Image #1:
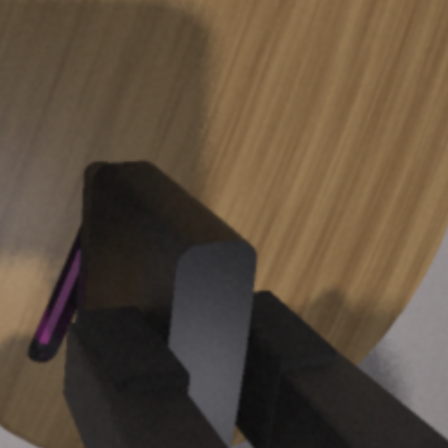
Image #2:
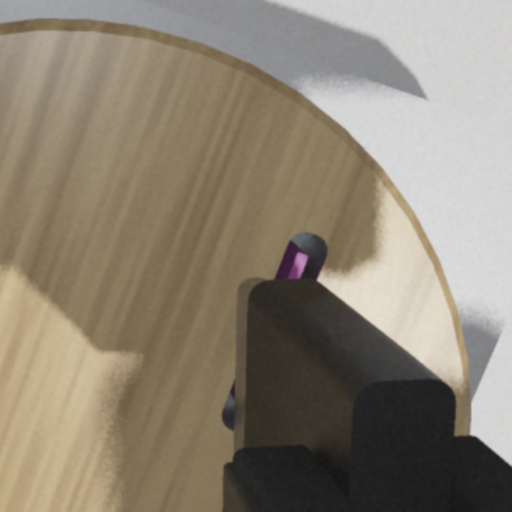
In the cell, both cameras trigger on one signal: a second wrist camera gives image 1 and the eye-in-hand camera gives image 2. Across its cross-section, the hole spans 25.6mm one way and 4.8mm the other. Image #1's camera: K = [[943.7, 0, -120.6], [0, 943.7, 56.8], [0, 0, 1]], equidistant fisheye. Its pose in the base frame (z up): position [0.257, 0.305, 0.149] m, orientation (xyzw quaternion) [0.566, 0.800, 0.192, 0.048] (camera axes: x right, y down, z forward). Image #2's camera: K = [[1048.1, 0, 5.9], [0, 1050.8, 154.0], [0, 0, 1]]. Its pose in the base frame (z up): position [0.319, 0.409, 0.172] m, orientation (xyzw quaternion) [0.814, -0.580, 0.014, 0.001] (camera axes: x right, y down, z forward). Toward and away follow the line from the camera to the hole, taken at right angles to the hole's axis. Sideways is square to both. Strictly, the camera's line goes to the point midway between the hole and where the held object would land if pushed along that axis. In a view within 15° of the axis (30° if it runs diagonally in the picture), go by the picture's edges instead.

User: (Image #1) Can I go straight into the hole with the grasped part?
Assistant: No. Tilt the grasped part's tail end 3 degrees to the right and 6 degrees away from the viewer, pivoting on its tip. Twist it 20 degrees clockwise, as seen from its tail end. Move the grasped part 0.54 cm to the left and 0.21 cm away from the viewer. Then slide it straight in.
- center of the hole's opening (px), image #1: (72, 283)
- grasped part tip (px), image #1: (94, 248)
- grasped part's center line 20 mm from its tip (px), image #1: (144, 310)
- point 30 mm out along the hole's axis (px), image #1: (171, 394)
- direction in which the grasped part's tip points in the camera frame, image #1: [-0.08, -0.18, 0.98]
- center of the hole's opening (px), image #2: (273, 334)
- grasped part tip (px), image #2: (252, 379)
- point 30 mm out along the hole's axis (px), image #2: (348, 437)
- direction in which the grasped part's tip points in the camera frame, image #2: [-0.08, -0.18, 0.98]
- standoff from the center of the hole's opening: 0.08 cm
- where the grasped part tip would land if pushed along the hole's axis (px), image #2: (251, 376)
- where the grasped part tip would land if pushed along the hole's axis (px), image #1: (92, 246)
